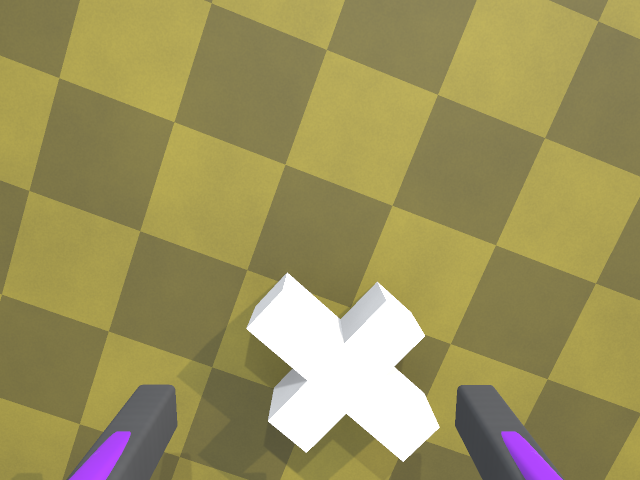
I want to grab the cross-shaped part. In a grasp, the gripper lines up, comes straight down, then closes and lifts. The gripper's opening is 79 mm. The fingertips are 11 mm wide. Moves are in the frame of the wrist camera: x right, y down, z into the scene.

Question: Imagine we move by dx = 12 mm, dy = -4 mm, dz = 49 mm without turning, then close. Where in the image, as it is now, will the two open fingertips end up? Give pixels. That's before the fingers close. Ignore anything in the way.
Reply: (246, 350) and (448, 350)

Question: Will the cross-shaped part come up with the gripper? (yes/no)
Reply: yes
